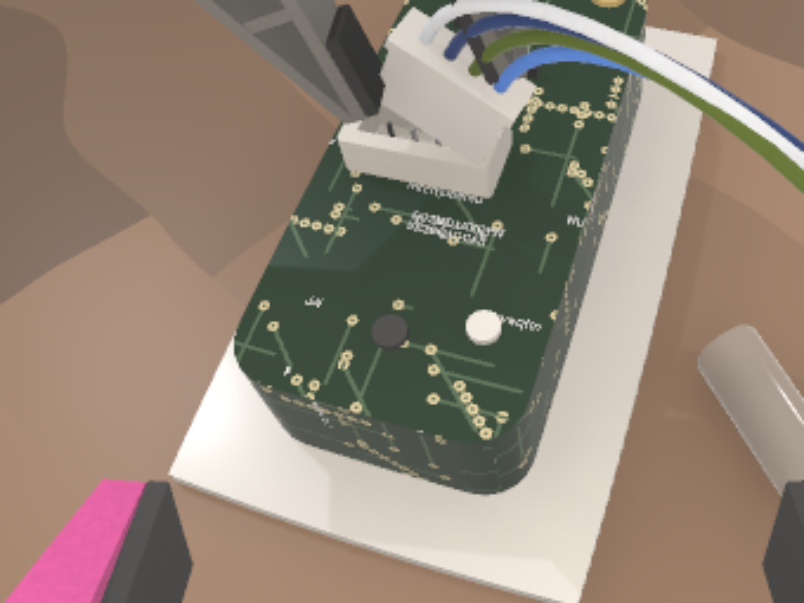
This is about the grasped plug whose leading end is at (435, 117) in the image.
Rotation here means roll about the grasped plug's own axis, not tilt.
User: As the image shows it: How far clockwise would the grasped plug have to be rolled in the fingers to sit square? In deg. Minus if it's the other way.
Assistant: -35

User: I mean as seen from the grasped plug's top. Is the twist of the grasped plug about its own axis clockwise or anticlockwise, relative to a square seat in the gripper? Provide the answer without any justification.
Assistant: Clockwise

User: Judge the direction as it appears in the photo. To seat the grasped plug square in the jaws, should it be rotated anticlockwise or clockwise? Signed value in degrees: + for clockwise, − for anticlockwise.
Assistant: -35

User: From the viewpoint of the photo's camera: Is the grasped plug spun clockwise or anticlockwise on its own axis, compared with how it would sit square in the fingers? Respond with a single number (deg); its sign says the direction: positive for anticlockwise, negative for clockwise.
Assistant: -35
